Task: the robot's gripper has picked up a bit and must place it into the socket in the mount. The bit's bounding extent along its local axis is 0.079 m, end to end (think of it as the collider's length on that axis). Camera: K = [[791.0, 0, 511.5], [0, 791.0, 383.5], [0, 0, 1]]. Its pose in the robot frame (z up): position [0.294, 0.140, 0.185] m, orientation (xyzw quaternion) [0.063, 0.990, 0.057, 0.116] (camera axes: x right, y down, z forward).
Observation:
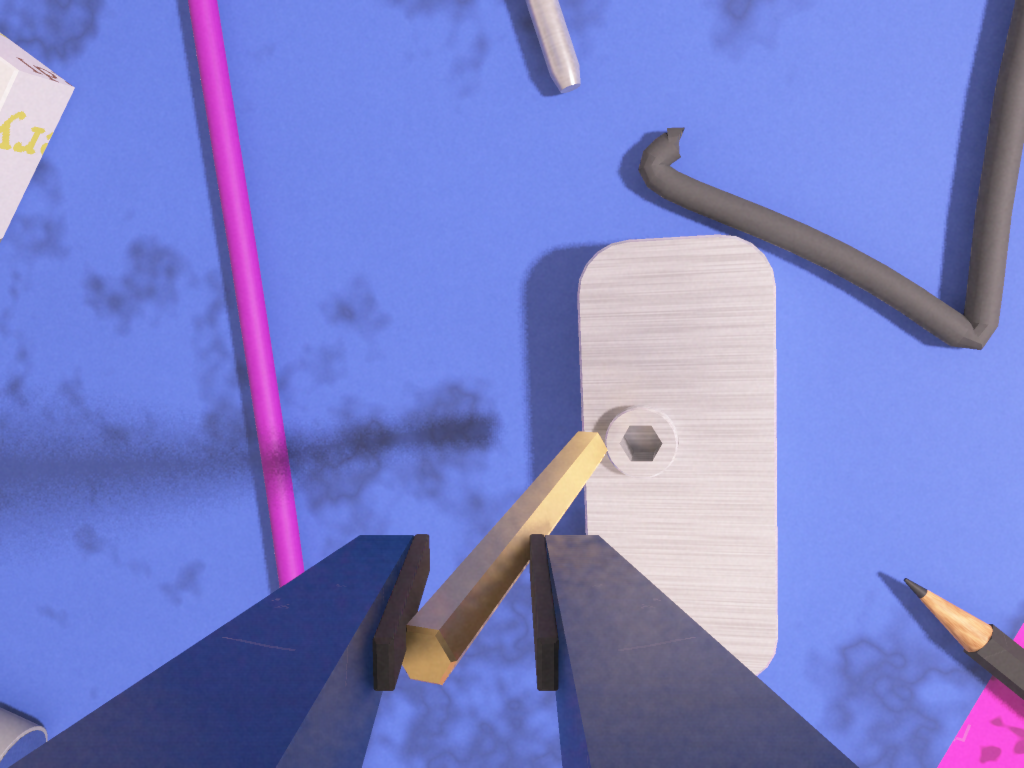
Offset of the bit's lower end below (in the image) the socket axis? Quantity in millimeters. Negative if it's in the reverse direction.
0
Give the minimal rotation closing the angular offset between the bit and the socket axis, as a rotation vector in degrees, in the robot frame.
[5, -7, 0]
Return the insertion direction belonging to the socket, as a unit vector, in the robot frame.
[0.00, 0.00, -1.00]
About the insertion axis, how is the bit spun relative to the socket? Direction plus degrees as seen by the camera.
CW 3°
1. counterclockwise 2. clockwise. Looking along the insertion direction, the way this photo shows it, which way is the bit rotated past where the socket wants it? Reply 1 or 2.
2
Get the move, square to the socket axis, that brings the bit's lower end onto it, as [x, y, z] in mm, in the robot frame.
[-10.0, 1.7, 0.0]
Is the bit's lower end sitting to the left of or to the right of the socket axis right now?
Left
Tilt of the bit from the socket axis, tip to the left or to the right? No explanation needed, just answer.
Right
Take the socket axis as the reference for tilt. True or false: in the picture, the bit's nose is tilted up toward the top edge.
True
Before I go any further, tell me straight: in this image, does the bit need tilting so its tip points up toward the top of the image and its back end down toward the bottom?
No
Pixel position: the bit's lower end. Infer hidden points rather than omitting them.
(588, 447)
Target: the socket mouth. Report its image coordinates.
(640, 443)
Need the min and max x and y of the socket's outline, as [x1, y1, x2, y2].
[620, 425, 661, 461]
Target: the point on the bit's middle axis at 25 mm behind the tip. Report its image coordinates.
(554, 490)
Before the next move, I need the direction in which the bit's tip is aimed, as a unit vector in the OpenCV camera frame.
[0.33, -0.23, 0.92]
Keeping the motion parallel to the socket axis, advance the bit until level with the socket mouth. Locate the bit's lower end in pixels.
(593, 440)
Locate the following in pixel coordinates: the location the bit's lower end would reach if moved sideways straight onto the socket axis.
(638, 451)
